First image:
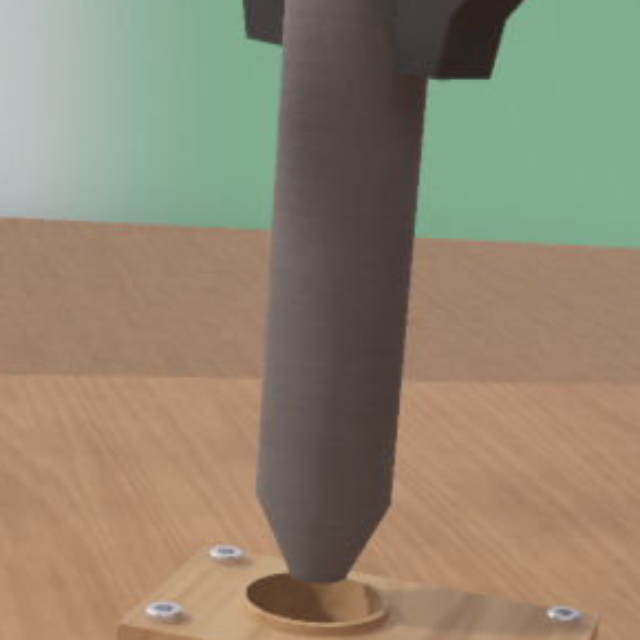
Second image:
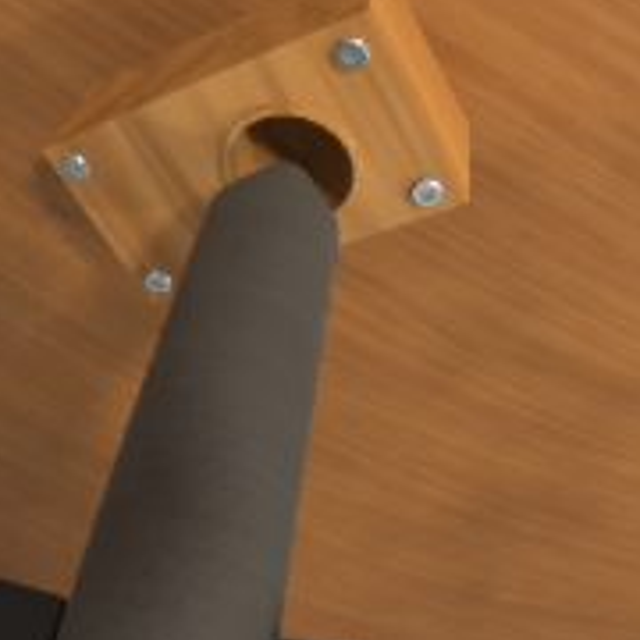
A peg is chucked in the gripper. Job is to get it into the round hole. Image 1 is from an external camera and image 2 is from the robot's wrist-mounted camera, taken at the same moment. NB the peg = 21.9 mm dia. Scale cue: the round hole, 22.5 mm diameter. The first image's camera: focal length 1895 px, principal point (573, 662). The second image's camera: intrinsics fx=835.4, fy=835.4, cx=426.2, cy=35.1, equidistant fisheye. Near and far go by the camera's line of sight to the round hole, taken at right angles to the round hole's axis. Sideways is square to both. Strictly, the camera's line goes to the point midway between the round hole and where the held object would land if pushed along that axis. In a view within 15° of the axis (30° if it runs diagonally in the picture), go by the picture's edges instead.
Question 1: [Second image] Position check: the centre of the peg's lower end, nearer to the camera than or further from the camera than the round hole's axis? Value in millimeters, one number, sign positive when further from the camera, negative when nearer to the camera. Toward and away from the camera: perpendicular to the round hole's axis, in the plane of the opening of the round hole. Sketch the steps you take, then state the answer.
The second image: leading end at (285, 184), round hole at (290, 170)
The first image: leading end at (317, 574), round hole at (314, 596)
Let g be the gap along the axis, d the offset away from the second image's camera, and s the offset to the right in the second image
s ≈ -0.1 mm
In the second image it looks 2.6 mm out along the axis: 0.58 g + 0.81 d = 2.6
In the first image it looks 3.8 mm out along the axis: 0.93 g + 0.18 d + 0.32 s = 3.8
Solving: g = 4.1 mm, d = 0.3 mm
=> 0.3
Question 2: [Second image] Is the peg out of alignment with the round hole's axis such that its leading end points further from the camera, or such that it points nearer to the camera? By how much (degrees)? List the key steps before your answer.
If it were straight, the peg would be seen about 36° from end-on
It's seen about 37° from end-on
Its rear end leans 37 - 36 = 1° further from the camera, so its leading end points nearer to the camera
=> 1° nearer
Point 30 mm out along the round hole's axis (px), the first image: (328, 421)
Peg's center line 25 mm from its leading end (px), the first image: (328, 426)
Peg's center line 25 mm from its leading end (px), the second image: (258, 282)
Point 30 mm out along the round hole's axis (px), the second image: (253, 282)
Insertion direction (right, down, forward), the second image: [0.05, -0.41, 0.91]
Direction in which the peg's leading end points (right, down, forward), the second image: [0.02, -0.43, 0.90]
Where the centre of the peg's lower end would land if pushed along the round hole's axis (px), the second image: (289, 171)
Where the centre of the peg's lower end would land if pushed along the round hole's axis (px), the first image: (316, 597)
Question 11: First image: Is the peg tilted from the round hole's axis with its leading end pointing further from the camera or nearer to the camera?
Nearer
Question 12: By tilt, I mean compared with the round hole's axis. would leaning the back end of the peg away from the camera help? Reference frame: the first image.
no
